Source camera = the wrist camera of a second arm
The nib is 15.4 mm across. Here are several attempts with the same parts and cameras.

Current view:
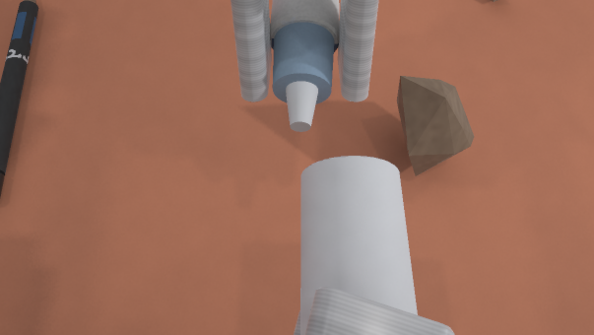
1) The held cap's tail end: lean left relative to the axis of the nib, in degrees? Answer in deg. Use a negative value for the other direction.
-2
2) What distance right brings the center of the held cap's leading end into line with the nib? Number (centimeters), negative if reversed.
-1.07

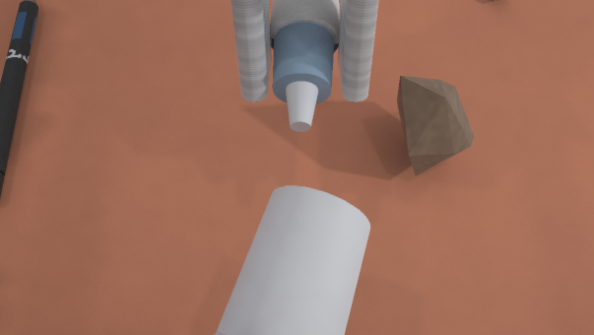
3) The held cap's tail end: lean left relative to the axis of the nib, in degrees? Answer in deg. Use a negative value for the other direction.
17
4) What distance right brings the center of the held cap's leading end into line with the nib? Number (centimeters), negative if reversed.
-0.47

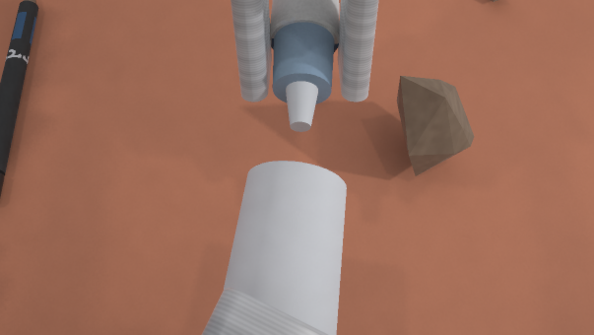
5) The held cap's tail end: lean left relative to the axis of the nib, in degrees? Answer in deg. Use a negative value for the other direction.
5
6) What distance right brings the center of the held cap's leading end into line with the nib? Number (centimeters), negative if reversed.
0.02

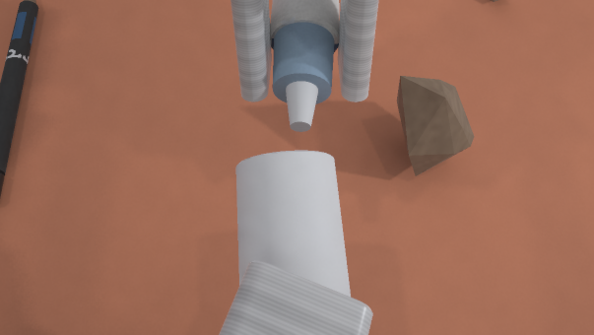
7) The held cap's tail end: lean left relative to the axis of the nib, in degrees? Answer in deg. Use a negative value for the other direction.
-8
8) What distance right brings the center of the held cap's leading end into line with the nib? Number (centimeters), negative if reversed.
0.28

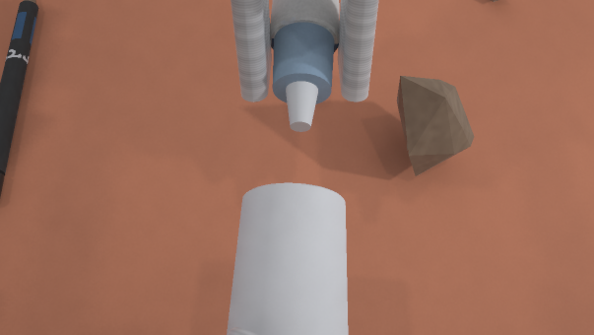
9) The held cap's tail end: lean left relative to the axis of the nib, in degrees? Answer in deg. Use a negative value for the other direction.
0
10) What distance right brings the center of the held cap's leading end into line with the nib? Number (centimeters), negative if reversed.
0.06

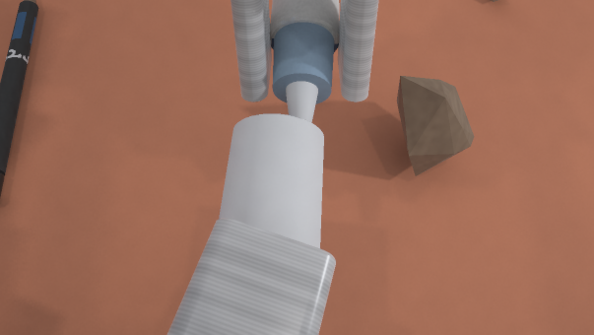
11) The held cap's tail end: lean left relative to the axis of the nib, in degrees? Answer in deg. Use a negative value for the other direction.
1
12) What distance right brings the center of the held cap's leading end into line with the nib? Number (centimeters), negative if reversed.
0.47

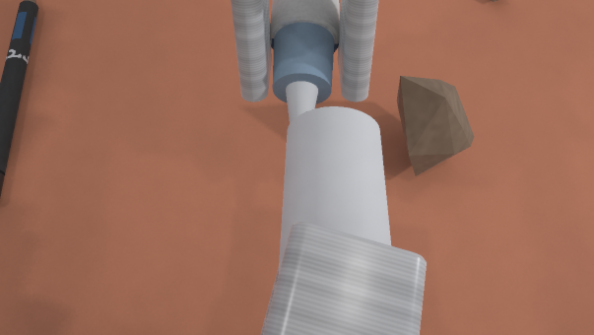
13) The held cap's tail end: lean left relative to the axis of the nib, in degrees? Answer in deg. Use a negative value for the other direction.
0
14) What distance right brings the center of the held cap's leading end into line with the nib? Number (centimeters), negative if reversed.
-0.73

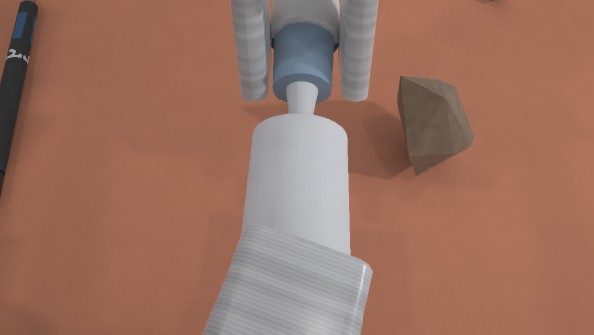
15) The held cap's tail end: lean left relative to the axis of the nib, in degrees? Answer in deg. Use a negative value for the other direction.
0
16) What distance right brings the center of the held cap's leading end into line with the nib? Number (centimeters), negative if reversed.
0.00
